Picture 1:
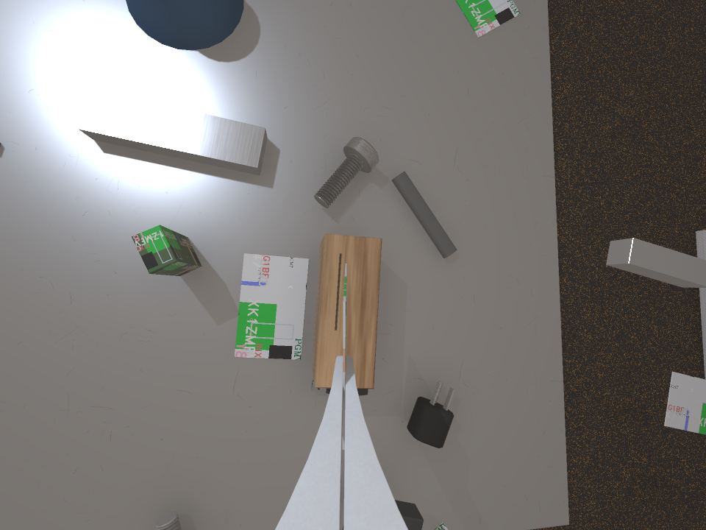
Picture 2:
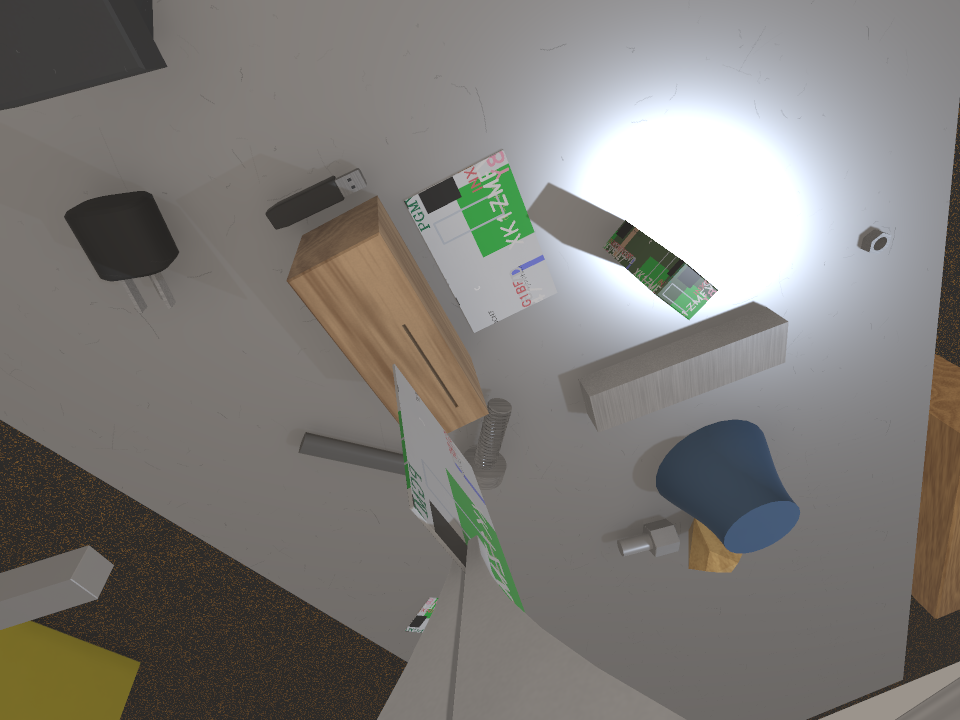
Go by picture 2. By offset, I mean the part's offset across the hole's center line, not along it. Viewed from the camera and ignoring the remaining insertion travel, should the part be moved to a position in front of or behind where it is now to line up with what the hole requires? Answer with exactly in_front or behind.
behind
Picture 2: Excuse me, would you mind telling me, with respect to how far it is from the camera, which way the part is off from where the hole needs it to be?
Too near the camera
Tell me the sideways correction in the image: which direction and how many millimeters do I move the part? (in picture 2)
Right, 2.8 mm
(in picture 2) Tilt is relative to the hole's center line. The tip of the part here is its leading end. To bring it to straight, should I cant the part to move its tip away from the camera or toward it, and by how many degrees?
Tip toward the camera, 14.2°
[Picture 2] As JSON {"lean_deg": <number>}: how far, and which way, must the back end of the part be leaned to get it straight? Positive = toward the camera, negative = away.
{"lean_deg": -14.2}
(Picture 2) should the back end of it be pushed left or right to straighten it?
left
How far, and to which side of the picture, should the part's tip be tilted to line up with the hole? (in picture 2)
2.8° to the right
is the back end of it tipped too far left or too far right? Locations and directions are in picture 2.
right
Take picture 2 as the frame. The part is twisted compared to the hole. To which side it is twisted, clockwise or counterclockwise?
Counterclockwise
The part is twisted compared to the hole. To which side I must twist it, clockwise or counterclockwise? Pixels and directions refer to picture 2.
Clockwise
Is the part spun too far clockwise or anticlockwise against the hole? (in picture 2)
anticlockwise
